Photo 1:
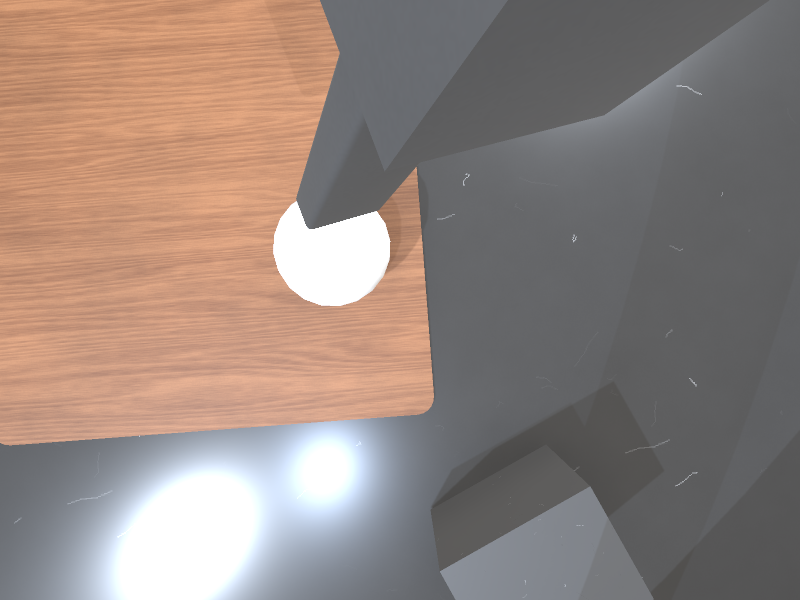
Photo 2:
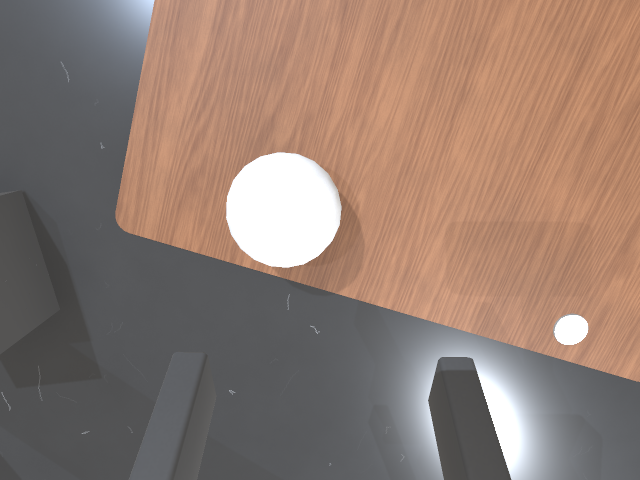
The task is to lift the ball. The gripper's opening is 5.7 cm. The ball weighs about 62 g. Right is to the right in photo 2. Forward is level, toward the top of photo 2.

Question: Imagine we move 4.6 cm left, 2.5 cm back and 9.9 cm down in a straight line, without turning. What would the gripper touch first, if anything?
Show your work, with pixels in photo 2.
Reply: Path of the gripper's tip: [322, 376] to [230, 304]
Height above the table: 15.3 cm to 5.4 cm
Nothing is in the way.
Answer: Nothing
